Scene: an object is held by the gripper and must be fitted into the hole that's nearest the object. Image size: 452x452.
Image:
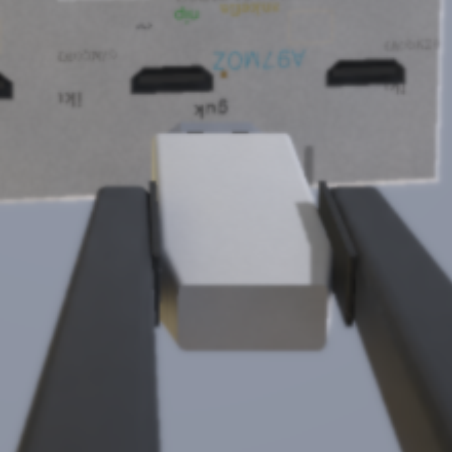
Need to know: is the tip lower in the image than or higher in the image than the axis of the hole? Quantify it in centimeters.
higher, 0.03 cm
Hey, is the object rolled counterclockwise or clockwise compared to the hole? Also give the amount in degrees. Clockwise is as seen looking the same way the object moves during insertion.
0°
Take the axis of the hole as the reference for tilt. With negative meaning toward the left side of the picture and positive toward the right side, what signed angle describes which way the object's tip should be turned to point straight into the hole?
-7°
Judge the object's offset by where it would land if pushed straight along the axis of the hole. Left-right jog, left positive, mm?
0.7 mm
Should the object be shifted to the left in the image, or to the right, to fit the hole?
It should be shifted to the left.
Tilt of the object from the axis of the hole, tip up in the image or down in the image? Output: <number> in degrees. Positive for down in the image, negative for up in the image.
-4
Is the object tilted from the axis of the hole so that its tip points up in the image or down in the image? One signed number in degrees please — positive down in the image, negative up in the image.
-4
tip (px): (215, 136)
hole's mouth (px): (172, 79)
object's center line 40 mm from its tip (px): (246, 287)
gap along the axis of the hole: 3.19 cm
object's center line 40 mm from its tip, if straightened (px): (293, 257)
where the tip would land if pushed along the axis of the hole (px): (176, 77)
